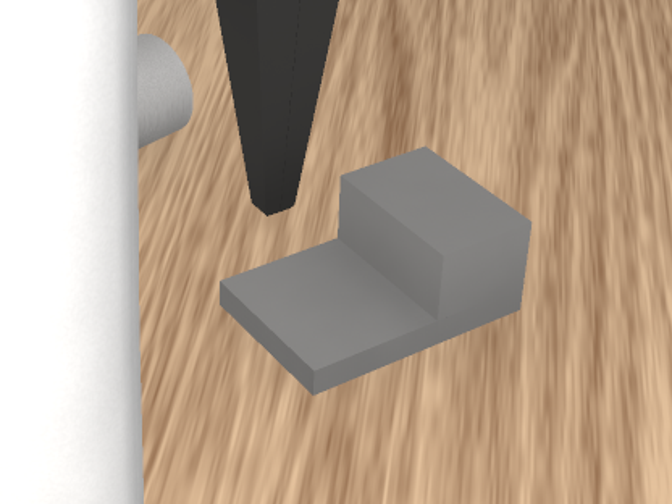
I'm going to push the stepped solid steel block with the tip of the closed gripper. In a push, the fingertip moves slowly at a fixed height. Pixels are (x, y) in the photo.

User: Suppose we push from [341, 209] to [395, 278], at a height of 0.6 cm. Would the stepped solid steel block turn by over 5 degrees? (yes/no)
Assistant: no
